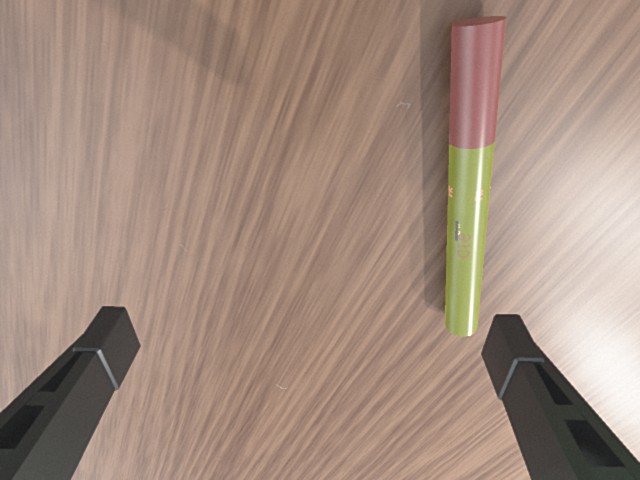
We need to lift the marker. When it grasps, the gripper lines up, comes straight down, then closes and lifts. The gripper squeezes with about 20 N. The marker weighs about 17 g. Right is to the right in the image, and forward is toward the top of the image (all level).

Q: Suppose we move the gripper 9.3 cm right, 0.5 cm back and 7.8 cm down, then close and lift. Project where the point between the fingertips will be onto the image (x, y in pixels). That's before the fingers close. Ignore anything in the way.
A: (534, 205)

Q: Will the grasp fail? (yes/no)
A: no

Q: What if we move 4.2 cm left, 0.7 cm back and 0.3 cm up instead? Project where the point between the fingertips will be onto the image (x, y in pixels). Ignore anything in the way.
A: (152, 352)

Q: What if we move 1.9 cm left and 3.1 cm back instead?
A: (249, 398)
